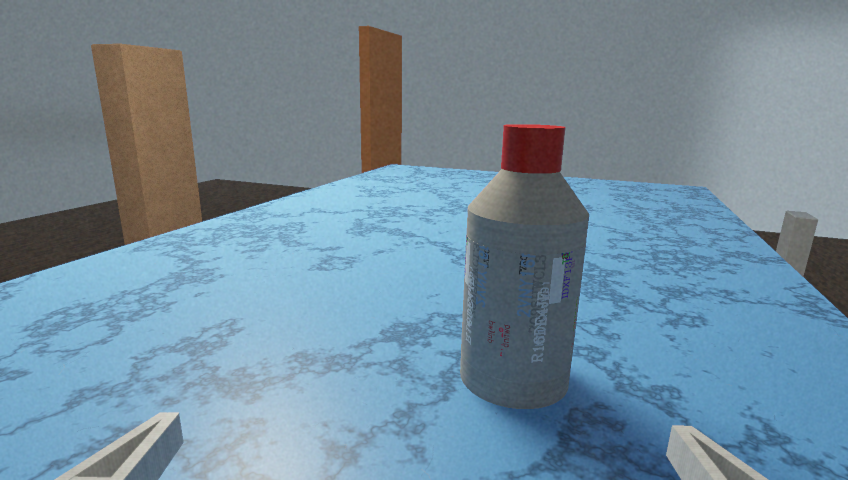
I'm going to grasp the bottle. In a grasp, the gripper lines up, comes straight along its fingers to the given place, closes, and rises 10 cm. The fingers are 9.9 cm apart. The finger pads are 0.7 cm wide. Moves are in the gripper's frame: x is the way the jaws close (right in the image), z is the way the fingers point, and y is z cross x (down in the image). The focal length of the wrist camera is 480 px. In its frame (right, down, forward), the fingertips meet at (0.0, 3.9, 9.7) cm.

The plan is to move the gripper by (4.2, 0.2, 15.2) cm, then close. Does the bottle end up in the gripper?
Yes
